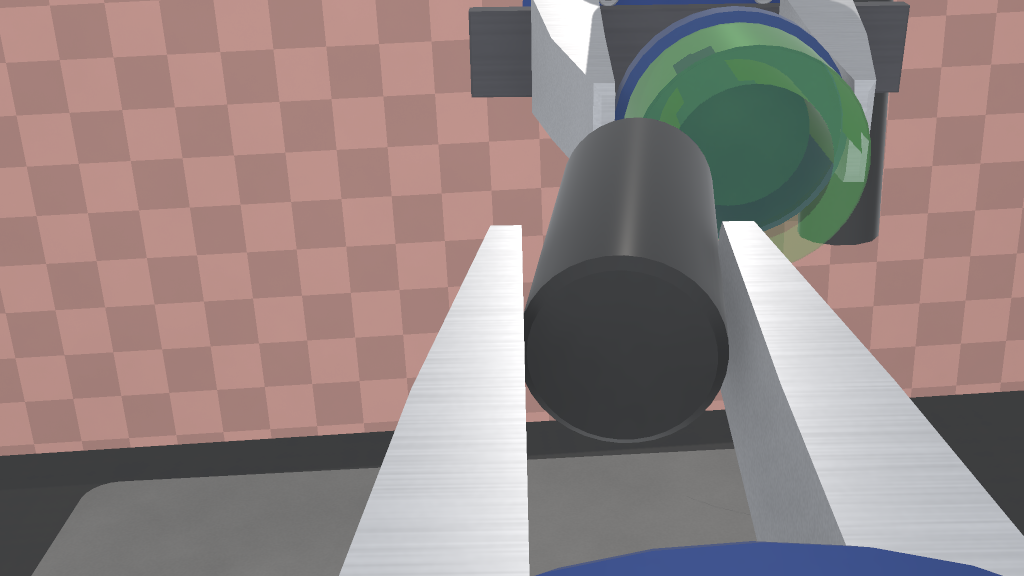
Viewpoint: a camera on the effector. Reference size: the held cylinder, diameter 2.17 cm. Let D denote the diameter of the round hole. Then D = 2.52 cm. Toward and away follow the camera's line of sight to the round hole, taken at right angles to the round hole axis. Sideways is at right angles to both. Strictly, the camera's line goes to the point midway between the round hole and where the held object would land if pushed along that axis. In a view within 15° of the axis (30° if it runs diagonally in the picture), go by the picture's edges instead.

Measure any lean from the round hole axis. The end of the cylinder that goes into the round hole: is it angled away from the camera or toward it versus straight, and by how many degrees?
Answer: Away from the camera, 3°
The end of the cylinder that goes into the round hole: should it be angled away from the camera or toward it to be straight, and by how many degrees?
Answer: Toward the camera, 3°
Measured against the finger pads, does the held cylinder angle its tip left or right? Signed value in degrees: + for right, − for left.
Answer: +8
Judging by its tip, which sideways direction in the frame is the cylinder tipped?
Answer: Right
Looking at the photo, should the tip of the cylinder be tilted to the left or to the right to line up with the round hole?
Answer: To the left.
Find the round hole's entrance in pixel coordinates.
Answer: [750, 165]
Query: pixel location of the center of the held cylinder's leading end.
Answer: [636, 188]
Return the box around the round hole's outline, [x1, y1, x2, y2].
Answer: [668, 84, 833, 241]
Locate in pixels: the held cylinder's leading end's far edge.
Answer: [660, 245]
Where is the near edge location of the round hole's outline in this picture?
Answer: [722, 91]
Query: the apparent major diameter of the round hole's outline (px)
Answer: 169 px
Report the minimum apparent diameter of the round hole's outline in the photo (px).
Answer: 153 px
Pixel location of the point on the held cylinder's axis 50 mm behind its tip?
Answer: [622, 344]
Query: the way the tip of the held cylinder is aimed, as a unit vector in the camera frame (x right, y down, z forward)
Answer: [0.13, -0.41, 0.90]
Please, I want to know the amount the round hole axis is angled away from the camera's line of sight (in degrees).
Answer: 21°
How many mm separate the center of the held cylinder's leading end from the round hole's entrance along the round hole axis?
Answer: 9 mm
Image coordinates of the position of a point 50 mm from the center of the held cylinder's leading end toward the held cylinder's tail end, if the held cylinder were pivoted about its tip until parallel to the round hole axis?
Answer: [675, 346]
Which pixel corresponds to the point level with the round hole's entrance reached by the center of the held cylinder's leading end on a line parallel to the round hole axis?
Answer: [632, 168]
